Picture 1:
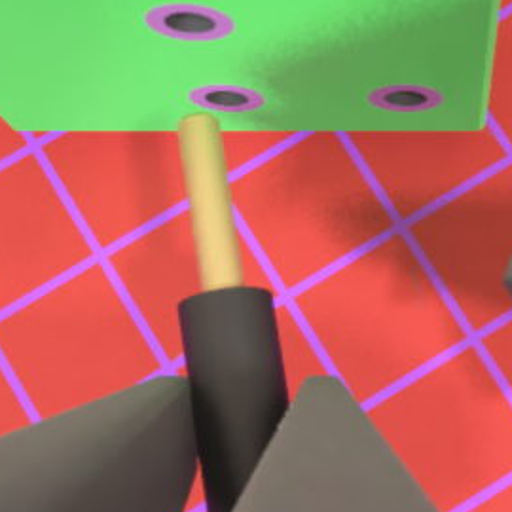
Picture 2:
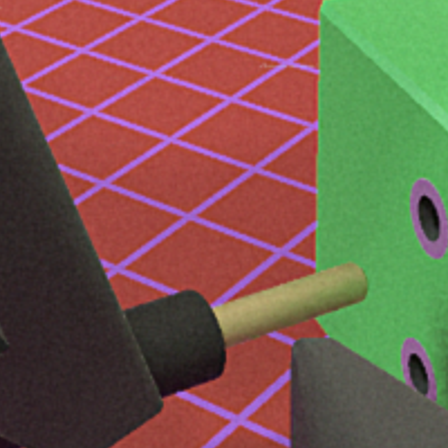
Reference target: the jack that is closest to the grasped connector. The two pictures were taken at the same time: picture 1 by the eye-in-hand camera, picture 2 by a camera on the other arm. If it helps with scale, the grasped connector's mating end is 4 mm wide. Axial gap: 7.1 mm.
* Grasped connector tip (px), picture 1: (197, 118)
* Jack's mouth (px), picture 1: (190, 22)
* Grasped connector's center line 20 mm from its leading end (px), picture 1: (228, 321)
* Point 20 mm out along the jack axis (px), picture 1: (182, 237)
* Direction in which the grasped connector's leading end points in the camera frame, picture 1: [-0.18, -0.96, 0.20]
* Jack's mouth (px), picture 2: (429, 218)
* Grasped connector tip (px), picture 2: (360, 280)
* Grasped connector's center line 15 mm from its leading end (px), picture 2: (229, 324)
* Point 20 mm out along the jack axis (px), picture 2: (236, 264)
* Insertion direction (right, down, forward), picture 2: [0.93, -0.23, 0.29]
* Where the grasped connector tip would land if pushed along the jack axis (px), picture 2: (425, 264)
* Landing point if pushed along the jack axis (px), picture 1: (199, 46)
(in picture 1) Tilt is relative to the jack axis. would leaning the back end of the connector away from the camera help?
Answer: yes
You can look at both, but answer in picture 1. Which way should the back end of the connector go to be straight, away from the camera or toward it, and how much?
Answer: Away from the camera, 5.1 degrees.
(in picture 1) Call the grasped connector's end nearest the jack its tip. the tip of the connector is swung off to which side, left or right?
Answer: left
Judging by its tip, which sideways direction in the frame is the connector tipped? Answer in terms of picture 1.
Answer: Left
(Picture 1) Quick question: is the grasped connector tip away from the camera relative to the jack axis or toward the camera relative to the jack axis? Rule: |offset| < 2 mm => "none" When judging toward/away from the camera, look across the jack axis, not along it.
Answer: Away
